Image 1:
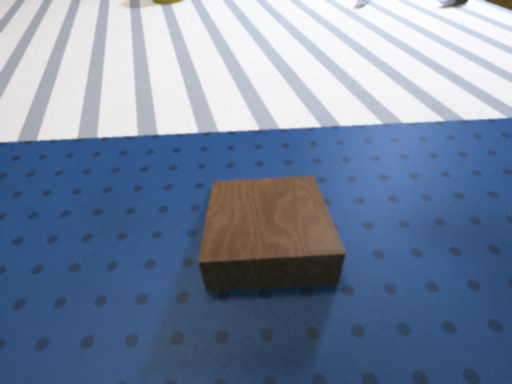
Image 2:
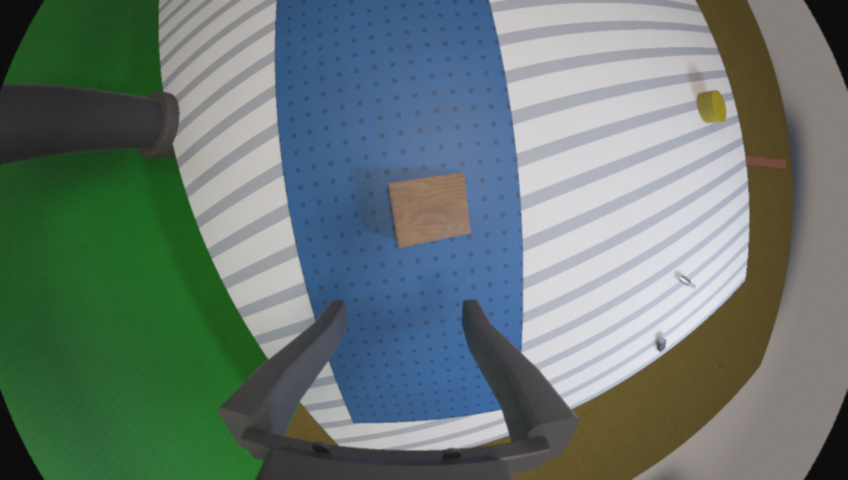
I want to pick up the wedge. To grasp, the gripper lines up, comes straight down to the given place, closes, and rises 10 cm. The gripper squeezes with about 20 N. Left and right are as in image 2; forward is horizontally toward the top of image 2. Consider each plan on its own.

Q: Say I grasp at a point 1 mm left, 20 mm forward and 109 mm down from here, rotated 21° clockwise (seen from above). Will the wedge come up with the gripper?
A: No

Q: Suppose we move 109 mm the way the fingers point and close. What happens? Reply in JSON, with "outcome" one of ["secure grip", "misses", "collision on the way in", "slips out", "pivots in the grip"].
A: {"outcome": "misses"}
